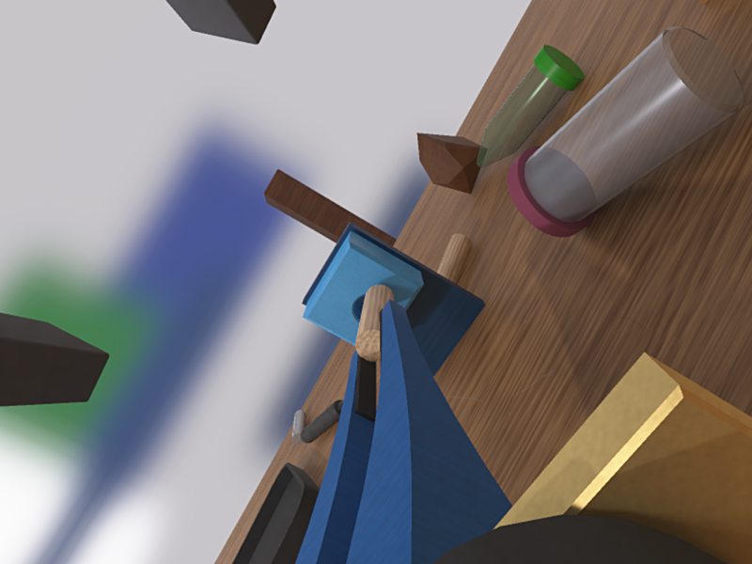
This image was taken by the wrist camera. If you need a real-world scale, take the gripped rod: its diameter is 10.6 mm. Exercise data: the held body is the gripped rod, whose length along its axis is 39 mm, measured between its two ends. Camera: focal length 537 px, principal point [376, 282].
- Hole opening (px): [369, 309]
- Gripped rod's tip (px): [379, 298]
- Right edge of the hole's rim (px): [385, 309]
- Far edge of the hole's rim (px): [369, 324]
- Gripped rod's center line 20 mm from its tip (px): [376, 319]
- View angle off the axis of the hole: 22 degrees
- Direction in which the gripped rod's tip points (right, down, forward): [0.06, -0.34, 0.94]
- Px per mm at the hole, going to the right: 2.6
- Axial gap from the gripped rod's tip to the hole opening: 3.1 mm
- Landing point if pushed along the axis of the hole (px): [379, 295]
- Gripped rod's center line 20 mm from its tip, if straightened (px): [379, 319]
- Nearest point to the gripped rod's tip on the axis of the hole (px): [369, 312]
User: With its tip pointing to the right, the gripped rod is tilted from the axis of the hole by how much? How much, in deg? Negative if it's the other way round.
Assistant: 3
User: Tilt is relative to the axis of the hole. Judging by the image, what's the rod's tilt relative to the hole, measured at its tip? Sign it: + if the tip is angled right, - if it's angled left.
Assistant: 3°
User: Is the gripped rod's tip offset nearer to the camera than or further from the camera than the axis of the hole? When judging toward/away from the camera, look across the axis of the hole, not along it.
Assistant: Nearer
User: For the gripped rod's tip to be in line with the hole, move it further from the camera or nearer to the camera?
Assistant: Further
